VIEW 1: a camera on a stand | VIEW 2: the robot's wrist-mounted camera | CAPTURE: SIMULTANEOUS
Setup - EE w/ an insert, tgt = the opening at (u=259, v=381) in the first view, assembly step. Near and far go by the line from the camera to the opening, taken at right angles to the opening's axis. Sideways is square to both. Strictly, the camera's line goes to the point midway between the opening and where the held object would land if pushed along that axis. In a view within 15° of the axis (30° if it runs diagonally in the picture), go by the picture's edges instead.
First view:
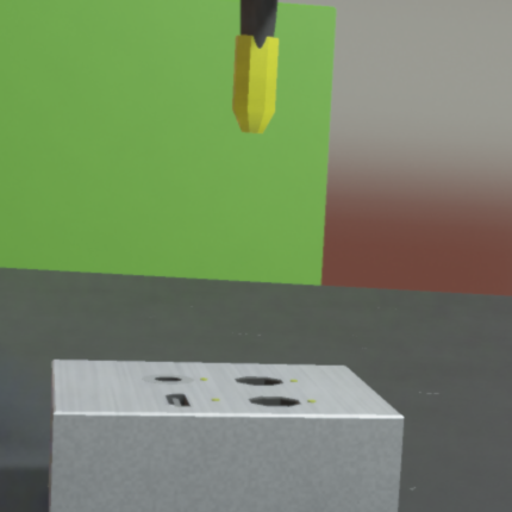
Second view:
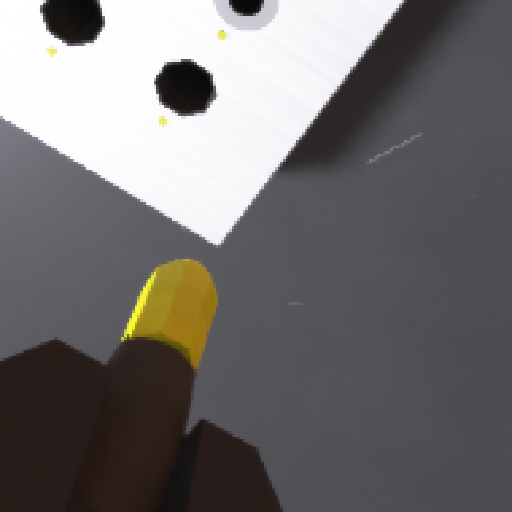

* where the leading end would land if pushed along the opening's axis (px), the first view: (240, 371)
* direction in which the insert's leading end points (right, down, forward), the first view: [-0.07, 0.99, 0.15]
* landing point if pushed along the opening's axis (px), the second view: (246, 111)
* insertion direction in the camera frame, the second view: [0.00, -0.48, 0.88]
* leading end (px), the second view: (188, 272)
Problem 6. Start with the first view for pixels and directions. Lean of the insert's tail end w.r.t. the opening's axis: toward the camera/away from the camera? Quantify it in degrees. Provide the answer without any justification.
0°
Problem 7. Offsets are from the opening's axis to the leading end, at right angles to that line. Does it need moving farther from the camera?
No.
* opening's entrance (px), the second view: (185, 88)
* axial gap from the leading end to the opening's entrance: 61.3 mm
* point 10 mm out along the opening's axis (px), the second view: (175, 108)
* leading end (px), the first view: (252, 132)
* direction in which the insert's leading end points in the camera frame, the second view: [0.00, -0.48, 0.87]
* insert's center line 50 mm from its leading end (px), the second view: (106, 502)
